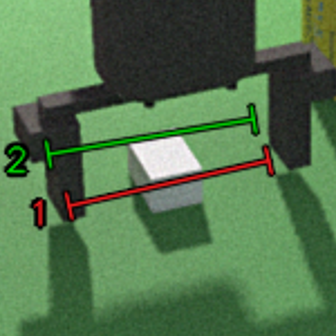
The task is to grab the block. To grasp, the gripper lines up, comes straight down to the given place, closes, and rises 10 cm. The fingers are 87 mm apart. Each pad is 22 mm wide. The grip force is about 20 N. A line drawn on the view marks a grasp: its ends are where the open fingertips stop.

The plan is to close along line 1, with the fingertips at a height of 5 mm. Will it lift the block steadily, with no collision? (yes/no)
yes
